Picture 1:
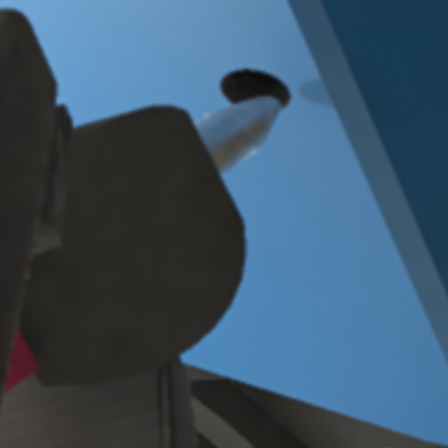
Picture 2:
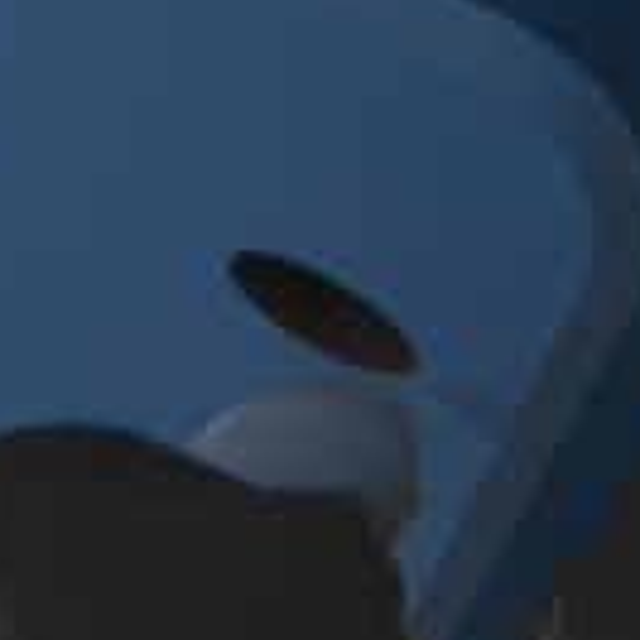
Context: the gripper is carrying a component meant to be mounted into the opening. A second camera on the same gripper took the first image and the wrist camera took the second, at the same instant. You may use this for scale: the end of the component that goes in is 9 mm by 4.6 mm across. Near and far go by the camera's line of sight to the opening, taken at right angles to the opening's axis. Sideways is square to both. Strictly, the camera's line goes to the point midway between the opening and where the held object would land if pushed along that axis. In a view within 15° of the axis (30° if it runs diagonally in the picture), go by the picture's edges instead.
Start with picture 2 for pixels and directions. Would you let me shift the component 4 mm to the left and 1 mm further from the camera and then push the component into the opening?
No. Swing the component's rear end 6 degrees further from the camera, pivoting on its tip. Roll it 8 degrees clockwise, as seen from its rear end. Then make that move, and push it straight in.
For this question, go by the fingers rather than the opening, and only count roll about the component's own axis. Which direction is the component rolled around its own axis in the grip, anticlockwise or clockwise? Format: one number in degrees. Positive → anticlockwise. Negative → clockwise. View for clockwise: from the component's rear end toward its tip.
18
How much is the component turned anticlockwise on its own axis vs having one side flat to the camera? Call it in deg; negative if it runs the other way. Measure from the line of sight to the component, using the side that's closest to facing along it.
17
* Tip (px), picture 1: [264, 107]
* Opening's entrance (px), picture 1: [254, 91]
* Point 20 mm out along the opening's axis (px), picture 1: [104, 218]
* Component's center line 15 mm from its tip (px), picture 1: [149, 192]
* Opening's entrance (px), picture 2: [320, 313]
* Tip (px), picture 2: [368, 400]
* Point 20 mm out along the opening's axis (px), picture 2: [60, 591]
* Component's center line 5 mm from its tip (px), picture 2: [314, 467]
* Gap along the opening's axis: 3 mm
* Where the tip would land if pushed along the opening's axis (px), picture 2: [405, 360]
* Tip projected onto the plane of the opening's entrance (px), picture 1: [284, 89]
